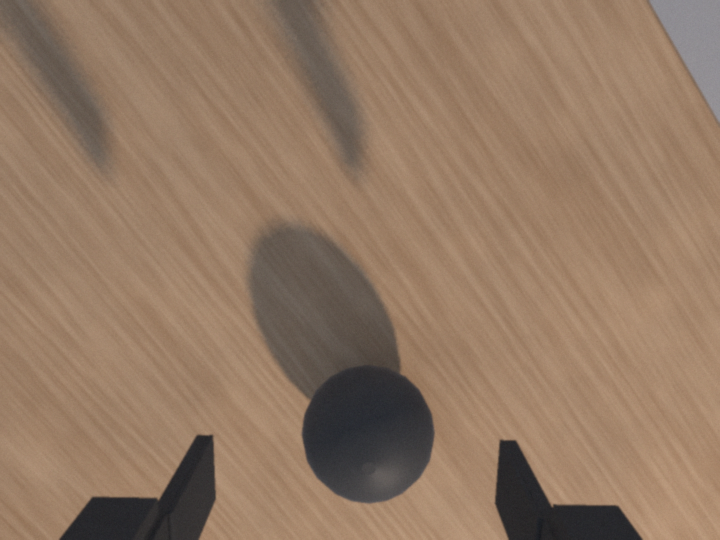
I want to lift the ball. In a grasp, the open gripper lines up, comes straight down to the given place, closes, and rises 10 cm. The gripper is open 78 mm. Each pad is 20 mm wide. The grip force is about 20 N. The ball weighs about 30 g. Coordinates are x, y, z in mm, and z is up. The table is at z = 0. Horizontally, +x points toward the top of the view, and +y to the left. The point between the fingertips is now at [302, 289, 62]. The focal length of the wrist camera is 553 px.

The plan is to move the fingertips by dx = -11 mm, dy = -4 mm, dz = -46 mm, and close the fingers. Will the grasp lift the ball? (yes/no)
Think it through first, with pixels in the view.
Open fingertips: [261, 423] and [477, 427]
Their height above the table: 16 mm
Way in: clear.
The fingers overlap it by 30 mm from their tips.
Width at the pads: 45 mm
Once gripped, the pads press on it head-on.
Weight: about 30 g
Center of mass: [368, 431], 1 mm horizontally from the middle of where it's gripped
The pads can hold that.
Answer: yes

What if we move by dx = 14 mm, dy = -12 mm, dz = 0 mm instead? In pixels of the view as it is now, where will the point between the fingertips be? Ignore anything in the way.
[401, 424]

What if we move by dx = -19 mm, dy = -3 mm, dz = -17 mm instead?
[366, 494]
